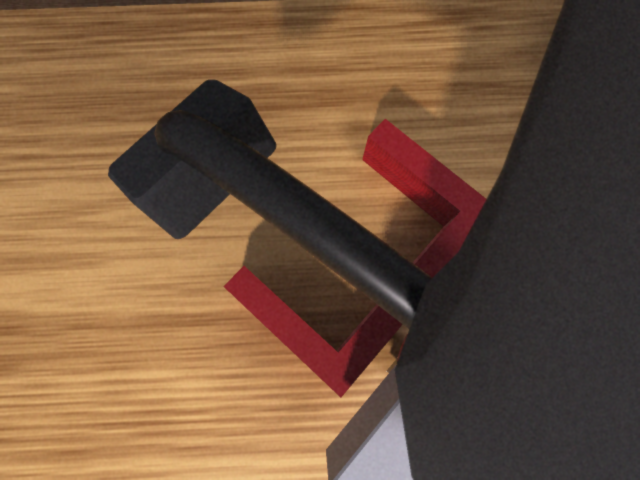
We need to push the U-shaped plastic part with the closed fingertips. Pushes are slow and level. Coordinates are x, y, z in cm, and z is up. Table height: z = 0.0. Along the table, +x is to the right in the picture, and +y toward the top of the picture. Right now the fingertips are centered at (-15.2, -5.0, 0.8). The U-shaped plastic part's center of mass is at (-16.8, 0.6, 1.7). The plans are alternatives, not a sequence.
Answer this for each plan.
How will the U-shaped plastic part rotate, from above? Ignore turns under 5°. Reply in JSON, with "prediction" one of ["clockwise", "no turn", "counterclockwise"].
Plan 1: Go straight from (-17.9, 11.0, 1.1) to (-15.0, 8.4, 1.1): {"prediction": "clockwise"}
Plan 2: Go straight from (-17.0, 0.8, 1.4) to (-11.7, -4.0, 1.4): {"prediction": "no turn"}
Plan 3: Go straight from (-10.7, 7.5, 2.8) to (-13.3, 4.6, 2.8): {"prediction": "no turn"}
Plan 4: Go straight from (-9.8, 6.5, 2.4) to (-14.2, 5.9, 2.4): {"prediction": "counterclockwise"}
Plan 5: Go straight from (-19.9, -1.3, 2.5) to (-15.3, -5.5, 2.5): {"prediction": "counterclockwise"}
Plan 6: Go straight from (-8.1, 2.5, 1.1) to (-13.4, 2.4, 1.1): {"prediction": "counterclockwise"}
